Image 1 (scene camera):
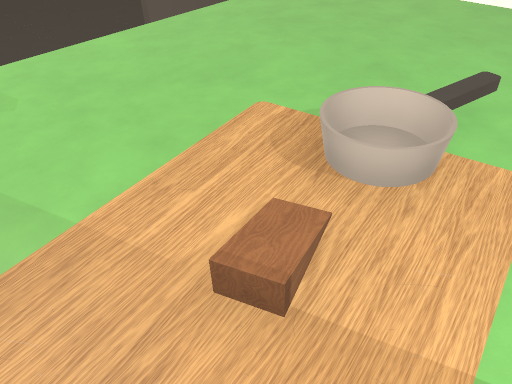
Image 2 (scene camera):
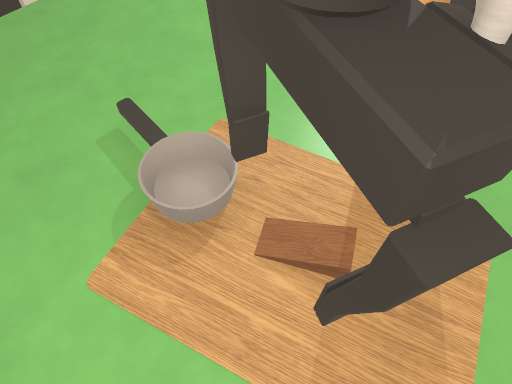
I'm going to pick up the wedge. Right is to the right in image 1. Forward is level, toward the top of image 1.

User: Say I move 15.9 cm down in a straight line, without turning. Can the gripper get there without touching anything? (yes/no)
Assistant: yes
